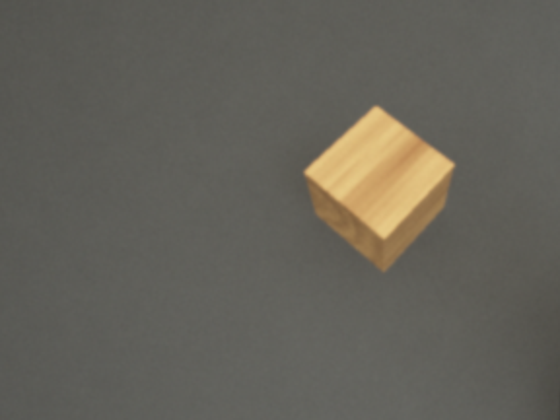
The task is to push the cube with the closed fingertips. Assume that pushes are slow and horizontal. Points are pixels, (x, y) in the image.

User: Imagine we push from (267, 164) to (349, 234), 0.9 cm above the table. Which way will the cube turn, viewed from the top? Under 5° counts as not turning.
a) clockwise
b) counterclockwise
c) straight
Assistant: b
